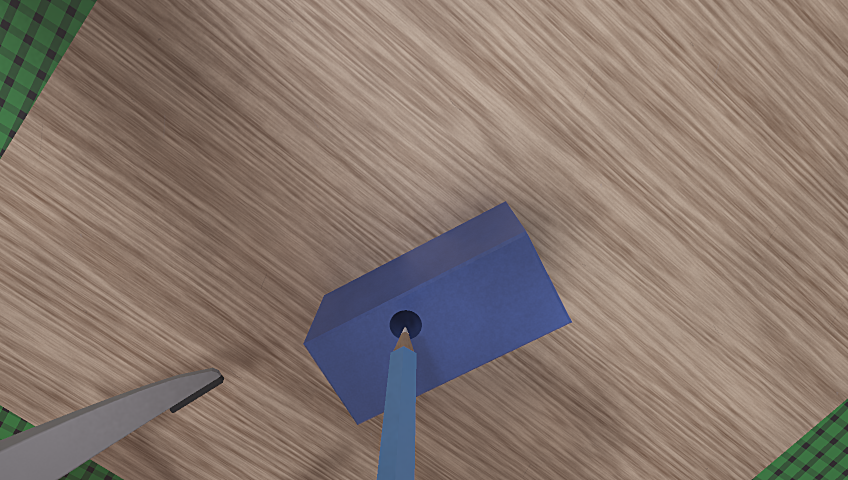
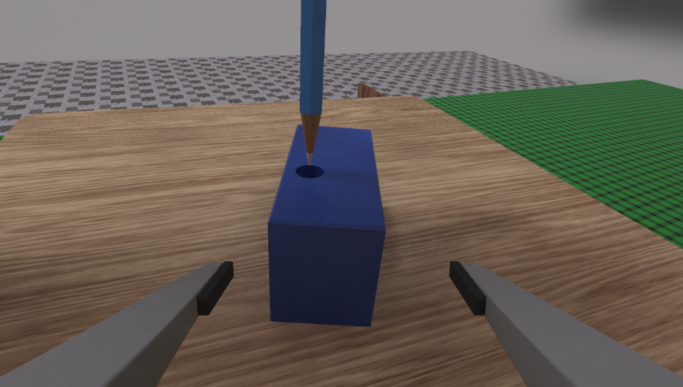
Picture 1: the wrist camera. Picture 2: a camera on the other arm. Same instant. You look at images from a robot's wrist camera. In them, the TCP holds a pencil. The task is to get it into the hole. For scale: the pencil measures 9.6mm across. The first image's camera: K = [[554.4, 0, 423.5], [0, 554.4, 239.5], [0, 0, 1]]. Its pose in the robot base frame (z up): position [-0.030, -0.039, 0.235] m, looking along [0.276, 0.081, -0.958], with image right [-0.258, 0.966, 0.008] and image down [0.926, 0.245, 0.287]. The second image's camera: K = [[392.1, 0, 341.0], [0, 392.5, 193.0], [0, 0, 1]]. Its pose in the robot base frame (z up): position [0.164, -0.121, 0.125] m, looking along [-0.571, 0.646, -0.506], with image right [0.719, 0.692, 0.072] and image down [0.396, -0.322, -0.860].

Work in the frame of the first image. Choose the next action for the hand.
It's lined up and straight, so push it straight in.
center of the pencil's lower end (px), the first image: [405, 328]
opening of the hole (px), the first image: [405, 325]
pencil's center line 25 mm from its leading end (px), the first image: [403, 362]
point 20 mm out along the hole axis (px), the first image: [404, 351]
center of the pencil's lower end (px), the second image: [309, 164]
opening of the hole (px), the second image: [309, 171]
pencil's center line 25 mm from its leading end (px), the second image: [311, 105]
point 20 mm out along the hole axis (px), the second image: [311, 126]
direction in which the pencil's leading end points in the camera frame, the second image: [-0.07, 0.86, 0.50]
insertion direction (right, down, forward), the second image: [-0.07, 0.86, 0.51]
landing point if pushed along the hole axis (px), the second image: [309, 171]
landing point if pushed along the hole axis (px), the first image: [405, 324]
